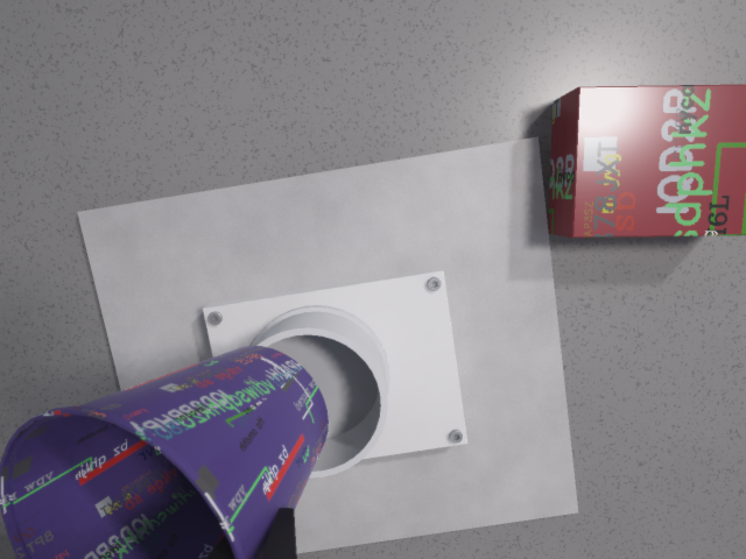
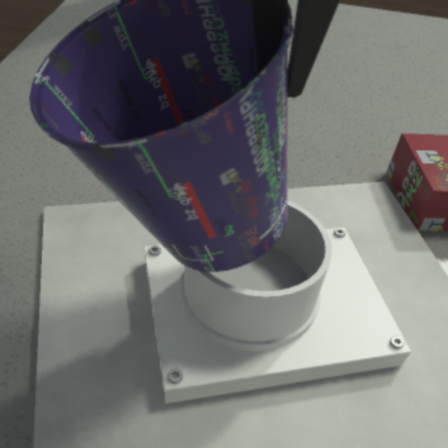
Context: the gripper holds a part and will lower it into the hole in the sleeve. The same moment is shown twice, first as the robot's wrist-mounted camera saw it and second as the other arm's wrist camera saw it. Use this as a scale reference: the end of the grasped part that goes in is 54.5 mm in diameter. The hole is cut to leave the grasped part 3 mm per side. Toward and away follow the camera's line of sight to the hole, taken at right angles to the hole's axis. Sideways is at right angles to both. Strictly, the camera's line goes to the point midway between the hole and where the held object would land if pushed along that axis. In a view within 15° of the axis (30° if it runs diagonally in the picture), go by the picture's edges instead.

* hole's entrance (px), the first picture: [308, 404]
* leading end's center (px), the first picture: [266, 409]
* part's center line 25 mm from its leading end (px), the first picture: [229, 443]
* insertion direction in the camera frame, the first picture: [0.00, -0.15, 0.99]
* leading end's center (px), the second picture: [224, 219]
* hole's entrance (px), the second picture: [258, 240]
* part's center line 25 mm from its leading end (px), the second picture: [207, 177]
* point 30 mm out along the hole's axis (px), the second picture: [267, 184]
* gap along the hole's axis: 9.6 mm
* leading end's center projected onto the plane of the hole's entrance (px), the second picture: [223, 236]
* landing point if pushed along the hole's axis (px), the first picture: [270, 400]

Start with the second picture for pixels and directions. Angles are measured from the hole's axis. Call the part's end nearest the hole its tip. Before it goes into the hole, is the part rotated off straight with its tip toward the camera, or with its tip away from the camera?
It's rotated with its tip away from the camera.

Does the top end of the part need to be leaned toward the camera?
No

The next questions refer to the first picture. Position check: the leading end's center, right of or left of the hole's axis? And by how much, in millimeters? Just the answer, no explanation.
15.4 mm left

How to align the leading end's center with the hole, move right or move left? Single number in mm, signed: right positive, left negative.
+15.4
